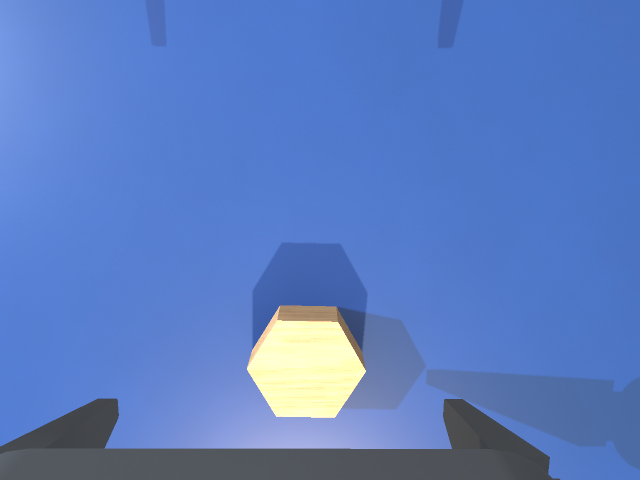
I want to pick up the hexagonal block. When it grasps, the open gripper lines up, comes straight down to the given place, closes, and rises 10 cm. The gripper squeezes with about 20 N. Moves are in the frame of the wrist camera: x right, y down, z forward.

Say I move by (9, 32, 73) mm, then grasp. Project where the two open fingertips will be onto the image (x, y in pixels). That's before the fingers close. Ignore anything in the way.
(204, 427) and (423, 427)

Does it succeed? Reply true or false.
false

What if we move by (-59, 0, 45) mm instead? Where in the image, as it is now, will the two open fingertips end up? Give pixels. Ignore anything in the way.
(5, 368) and (257, 369)

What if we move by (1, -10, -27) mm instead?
(80, 403) and (475, 404)

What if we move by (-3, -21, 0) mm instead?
(109, 333) and (434, 334)

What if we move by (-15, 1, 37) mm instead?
(115, 378) and (378, 378)
